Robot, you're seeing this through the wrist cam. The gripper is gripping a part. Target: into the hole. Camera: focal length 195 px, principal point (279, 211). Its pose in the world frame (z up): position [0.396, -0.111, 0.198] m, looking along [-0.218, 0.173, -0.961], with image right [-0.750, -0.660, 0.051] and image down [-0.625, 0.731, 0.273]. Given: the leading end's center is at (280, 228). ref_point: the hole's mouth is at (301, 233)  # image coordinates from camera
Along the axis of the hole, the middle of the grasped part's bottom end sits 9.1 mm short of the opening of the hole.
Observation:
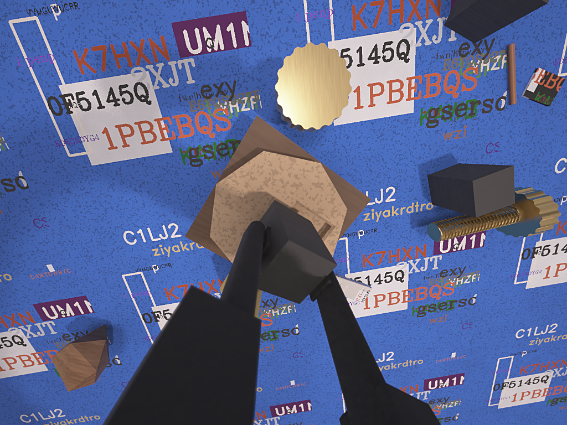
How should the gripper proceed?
Swing the part's tail end 3° left and 13° towards the camera, pivoting on its leading end. Move the part 14.9 mm right and 12.8 mm away from the camera. Then slide it straight in.
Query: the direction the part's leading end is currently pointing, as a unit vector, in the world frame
[0.22, -0.08, -0.97]
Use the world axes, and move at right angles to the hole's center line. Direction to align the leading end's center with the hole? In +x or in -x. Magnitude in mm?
-x, 18.8 mm
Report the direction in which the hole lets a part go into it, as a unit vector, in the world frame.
[0.00, 0.00, -1.00]
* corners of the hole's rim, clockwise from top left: (296, 203), (332, 227), (306, 260), (270, 239)
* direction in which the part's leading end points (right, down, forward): [-0.16, -0.46, 0.87]
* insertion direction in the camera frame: [-0.05, -0.27, 0.96]
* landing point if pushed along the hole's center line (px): (279, 224)
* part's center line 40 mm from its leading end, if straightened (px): (284, 254)
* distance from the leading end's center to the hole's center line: 19.6 mm
